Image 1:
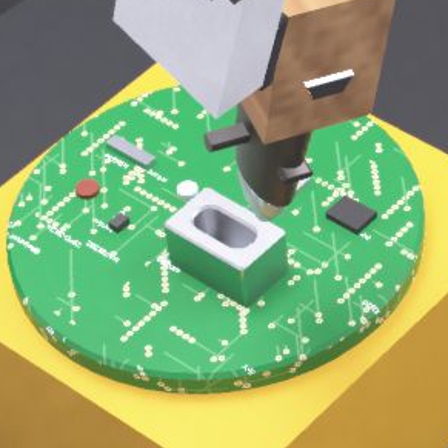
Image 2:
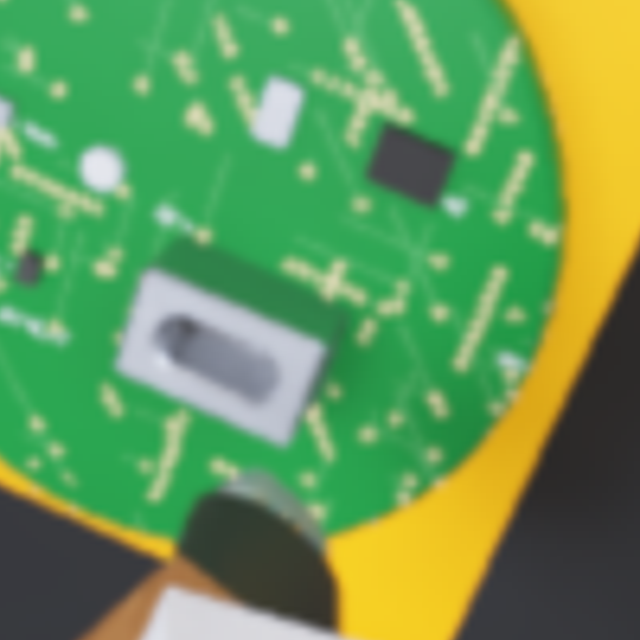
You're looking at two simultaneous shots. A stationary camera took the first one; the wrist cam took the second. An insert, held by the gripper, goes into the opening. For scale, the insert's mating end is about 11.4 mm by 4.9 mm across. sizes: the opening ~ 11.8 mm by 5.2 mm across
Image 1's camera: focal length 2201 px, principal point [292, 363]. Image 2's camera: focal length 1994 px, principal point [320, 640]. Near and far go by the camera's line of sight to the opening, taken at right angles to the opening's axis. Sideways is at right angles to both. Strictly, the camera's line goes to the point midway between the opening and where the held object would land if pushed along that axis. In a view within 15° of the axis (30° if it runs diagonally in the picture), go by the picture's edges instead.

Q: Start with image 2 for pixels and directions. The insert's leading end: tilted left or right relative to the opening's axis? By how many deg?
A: left, 11°
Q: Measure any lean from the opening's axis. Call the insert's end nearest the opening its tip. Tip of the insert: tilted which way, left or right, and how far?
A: 11° to the left
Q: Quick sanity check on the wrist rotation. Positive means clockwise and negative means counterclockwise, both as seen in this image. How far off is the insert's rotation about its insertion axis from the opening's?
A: 25°
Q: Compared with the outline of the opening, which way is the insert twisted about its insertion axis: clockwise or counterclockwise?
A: It's twisted clockwise.
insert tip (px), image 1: [259, 203]
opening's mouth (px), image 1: [223, 226]
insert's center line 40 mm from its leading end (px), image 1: [286, 27]
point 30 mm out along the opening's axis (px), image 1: [204, 89]
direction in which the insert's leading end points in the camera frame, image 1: [-0.11, 0.56, 0.82]
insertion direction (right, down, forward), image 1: [0.08, 0.66, 0.75]
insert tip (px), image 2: [276, 502]
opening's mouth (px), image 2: [215, 360]
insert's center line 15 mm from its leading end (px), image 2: [259, 599]
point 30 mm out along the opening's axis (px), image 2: [91, 514]
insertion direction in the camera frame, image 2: [0.28, -0.52, 0.81]
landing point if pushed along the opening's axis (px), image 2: [322, 432]
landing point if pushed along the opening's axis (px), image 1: [266, 264]
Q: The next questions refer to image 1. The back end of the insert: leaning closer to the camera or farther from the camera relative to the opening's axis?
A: closer
